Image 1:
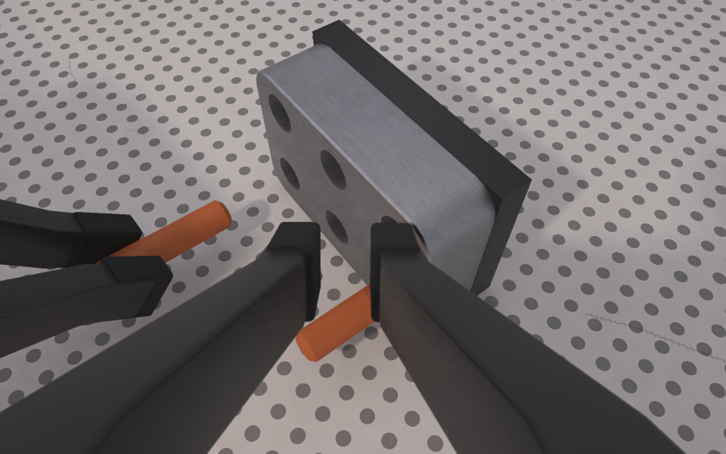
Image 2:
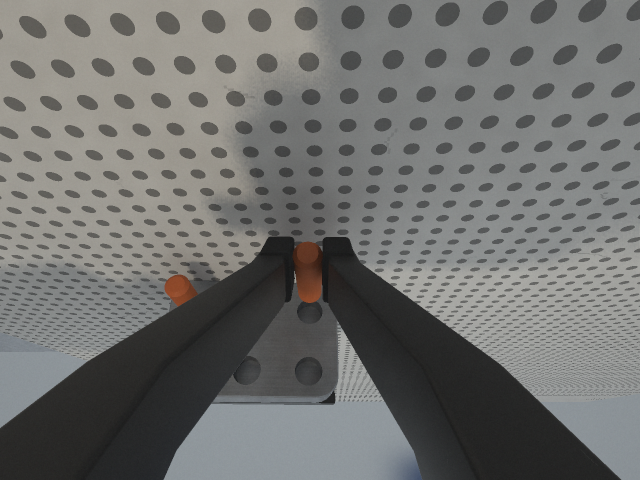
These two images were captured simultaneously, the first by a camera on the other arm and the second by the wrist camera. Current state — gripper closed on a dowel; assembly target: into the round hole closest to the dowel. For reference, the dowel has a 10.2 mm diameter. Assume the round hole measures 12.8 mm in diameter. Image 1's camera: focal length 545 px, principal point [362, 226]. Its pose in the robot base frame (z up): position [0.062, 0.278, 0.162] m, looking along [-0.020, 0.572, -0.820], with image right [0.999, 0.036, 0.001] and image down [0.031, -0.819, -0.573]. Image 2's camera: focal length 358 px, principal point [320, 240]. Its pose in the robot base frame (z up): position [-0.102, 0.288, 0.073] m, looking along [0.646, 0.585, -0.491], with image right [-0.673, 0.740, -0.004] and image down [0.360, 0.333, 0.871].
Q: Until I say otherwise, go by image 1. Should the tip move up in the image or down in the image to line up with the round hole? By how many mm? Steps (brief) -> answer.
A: Tip at [225, 211], round hole at [289, 174]
Gap along the axis ≈ 25.8 mm
Pushed straight in, it lands at [291, 176]
Its miss has a component of 2.3 px down in the image
Scale that way ≈ 2.88 px/mm
Offset = 2.3 / 2.88 = 0.8 mm
=> Up, 0.8 mm
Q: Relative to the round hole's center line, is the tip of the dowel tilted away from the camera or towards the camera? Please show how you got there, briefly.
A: If it were straight, the dowel would be seen about 81° from end-on
It's seen about 77° from end-on
Its tail end leans 81 - 77 = 4° towards the camera, so its tip points away from the camera
=> Away
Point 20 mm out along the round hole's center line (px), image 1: [239, 201]
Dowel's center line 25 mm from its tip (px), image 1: [156, 249]
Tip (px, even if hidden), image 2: [309, 292]
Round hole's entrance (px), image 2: [309, 311]
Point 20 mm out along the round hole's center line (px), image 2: [311, 297]
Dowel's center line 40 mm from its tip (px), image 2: [307, 257]
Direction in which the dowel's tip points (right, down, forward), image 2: [-0.01, 0.43, 0.90]
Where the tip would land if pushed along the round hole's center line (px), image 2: [308, 311]
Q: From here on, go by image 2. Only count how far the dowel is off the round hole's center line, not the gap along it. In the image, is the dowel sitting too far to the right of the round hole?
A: No
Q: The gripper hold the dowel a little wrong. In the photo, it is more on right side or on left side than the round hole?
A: Left side
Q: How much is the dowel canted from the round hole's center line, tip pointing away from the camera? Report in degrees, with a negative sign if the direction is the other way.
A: +4
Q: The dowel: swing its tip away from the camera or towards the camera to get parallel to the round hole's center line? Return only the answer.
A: Towards
